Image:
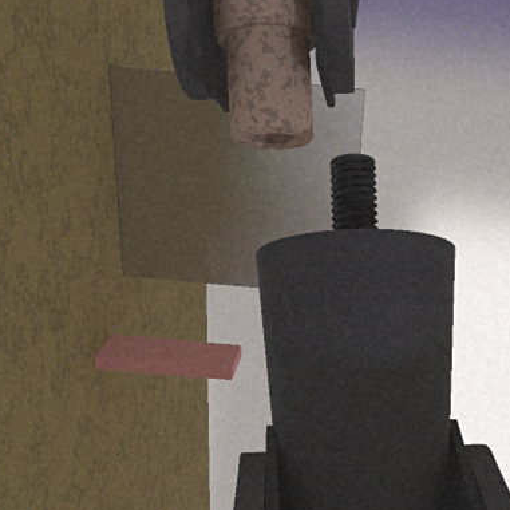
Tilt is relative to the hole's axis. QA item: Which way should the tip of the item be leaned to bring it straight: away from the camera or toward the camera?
The tip should be leaned 6.8° toward the camera.

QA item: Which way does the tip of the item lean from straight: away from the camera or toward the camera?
The tip leans 6.8° away from the camera.

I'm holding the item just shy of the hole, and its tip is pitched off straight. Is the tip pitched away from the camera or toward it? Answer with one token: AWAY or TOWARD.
AWAY

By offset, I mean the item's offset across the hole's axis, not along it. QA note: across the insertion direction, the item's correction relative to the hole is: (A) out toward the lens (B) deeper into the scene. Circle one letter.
B

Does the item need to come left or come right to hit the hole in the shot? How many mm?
Left, 10.4 mm

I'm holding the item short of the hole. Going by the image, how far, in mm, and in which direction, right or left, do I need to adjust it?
10.4 mm, left

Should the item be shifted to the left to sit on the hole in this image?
Yes
